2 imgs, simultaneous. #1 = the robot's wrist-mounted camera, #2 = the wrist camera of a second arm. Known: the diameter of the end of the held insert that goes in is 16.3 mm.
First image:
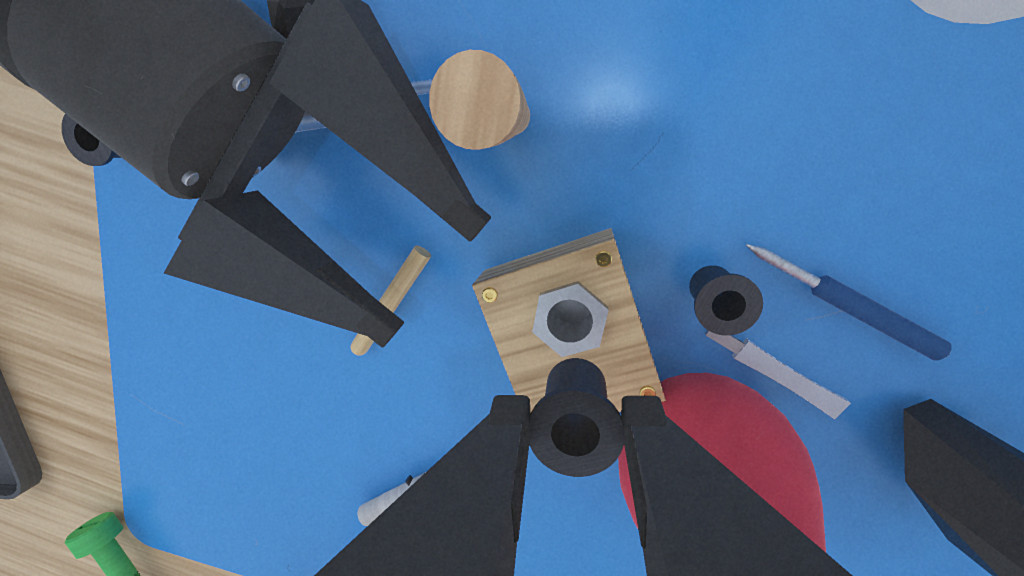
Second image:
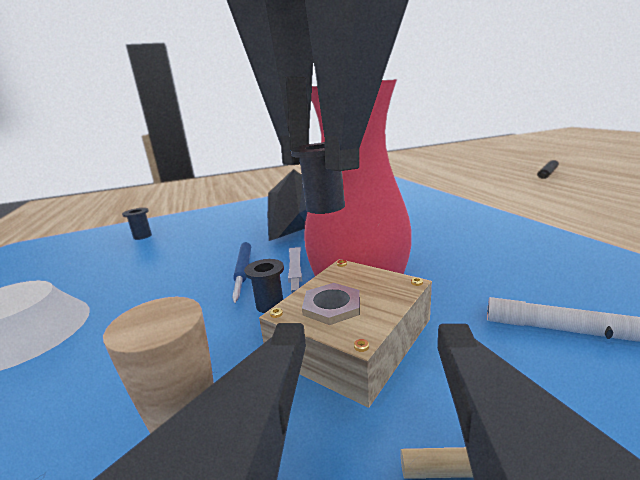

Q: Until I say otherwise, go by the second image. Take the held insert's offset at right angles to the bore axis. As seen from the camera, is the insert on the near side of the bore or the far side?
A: far

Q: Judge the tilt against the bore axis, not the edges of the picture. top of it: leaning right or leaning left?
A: left

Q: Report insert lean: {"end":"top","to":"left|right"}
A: {"end":"top","to":"left"}

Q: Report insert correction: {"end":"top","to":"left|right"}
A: {"end":"top","to":"right"}
